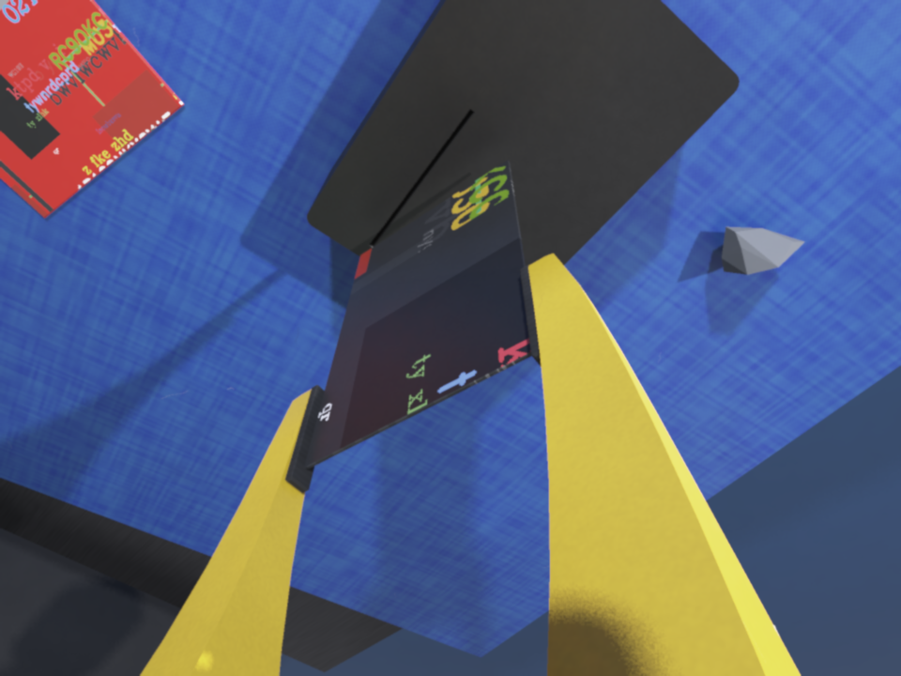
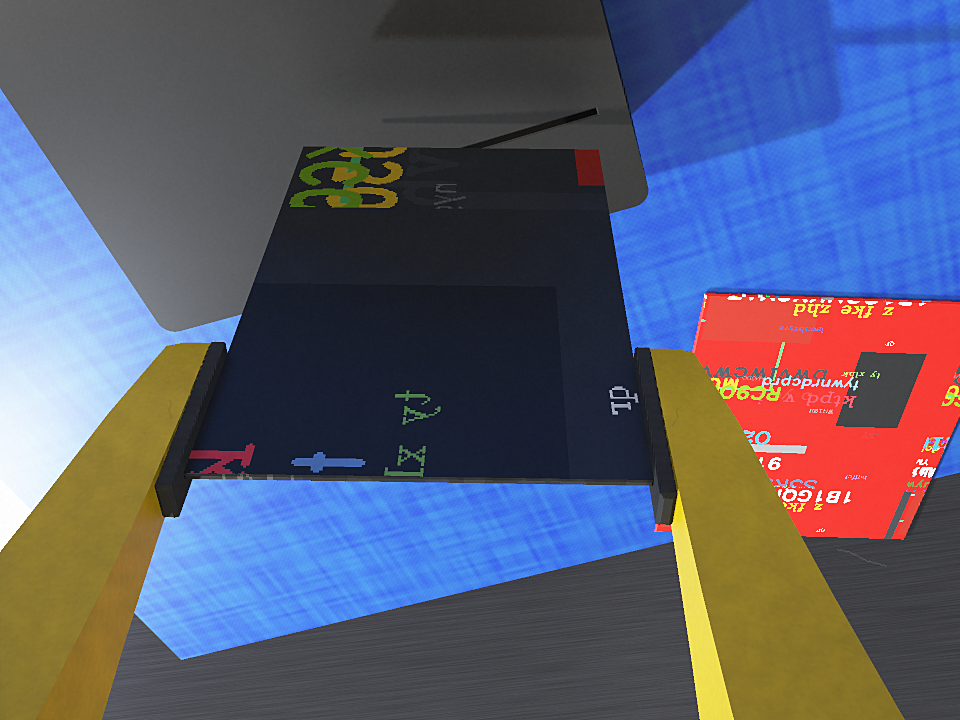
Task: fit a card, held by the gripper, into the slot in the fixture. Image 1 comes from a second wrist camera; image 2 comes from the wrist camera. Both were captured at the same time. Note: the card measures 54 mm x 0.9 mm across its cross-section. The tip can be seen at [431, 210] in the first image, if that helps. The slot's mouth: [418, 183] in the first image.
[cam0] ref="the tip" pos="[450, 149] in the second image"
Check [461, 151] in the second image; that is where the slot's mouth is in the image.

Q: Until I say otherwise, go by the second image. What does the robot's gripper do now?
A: Roll the card 18° counterclockwise, as seen from its tail end. Shift the card 2.1 mm right and 5.9 mm away from the camera. Then slide it straight in.

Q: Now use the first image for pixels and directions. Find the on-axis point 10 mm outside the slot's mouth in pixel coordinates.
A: [415, 196]

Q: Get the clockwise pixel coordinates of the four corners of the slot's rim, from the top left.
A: [468, 112], [471, 115], [374, 244], [371, 242]

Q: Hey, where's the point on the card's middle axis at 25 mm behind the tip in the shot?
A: [427, 252]

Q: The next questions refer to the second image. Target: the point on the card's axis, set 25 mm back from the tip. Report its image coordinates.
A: [444, 217]

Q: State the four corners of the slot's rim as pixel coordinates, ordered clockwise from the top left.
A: [337, 185], [590, 110], [592, 116], [339, 190]

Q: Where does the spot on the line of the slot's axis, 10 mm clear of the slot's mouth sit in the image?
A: [460, 176]

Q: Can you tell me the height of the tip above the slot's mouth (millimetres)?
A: 10.9

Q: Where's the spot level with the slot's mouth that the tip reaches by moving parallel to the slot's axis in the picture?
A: [453, 123]

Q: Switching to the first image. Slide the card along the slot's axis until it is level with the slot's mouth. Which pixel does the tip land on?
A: [433, 196]
